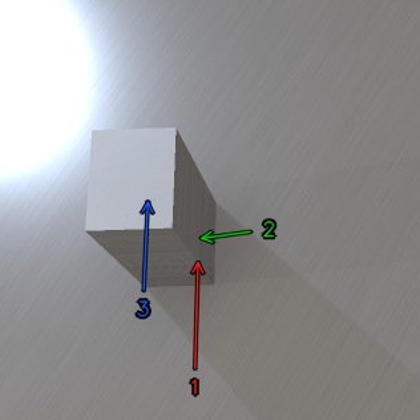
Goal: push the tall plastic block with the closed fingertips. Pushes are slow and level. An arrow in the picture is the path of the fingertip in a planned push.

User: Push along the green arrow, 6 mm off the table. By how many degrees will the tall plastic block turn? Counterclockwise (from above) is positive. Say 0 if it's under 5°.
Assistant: 0
